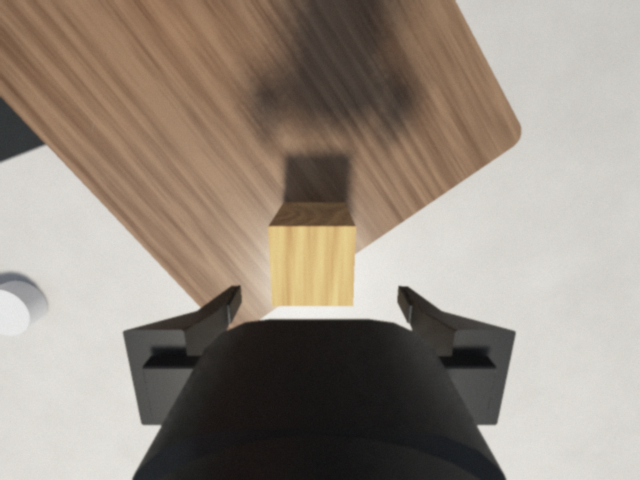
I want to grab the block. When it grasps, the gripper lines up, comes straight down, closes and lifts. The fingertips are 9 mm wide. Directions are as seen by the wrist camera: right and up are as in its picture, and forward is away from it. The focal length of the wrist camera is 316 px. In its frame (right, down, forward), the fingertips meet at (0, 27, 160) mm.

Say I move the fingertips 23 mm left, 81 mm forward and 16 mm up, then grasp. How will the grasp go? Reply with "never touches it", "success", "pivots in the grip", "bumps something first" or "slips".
bumps something first

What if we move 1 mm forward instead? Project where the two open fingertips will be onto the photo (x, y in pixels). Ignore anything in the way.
(242, 293) and (396, 293)

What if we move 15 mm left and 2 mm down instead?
(211, 297) and (366, 297)
